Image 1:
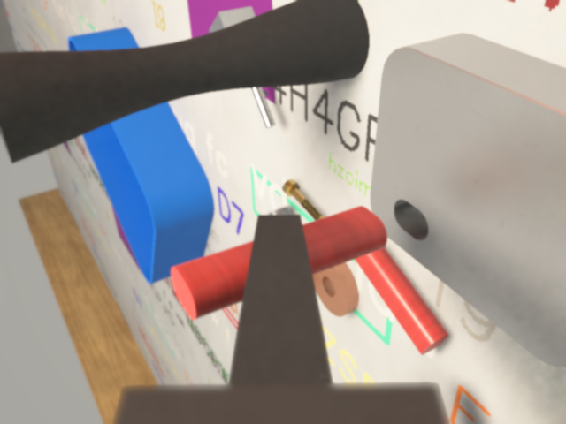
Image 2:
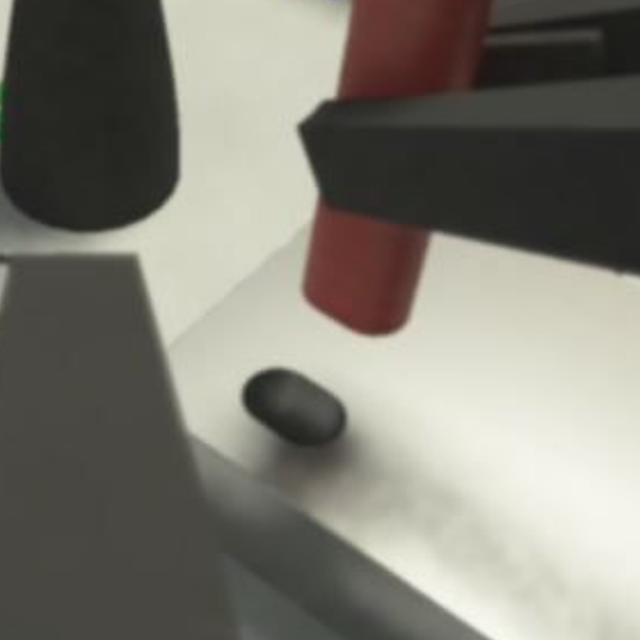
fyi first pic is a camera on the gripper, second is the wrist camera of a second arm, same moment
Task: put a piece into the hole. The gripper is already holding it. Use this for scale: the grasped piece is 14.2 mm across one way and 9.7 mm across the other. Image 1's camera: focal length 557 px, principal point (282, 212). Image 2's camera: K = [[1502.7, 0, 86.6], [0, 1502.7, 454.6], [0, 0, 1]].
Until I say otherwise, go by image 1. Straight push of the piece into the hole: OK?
No. Swing the piece's tail end 2° toward the bottom of the picture, pivoting on its tip. Move the piece 2.3 mm toward the bottom of the picture and 6.2 mm further from the camera. Then slide it straight in.
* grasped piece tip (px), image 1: (370, 227)
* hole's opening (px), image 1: (410, 219)
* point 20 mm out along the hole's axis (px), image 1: (355, 242)
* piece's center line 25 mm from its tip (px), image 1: (290, 255)
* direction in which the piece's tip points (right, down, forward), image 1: [0.86, -0.27, 0.44]
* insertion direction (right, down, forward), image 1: [0.86, -0.31, 0.41]
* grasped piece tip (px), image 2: (355, 299)
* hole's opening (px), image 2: (293, 406)
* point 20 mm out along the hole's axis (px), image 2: (309, 303)
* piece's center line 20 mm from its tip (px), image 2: (383, 172)
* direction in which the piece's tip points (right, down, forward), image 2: [-0.02, 0.62, 0.78]
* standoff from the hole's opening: 17.6 mm
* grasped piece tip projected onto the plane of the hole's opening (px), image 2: (338, 389)
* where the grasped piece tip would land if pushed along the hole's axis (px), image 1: (419, 207)
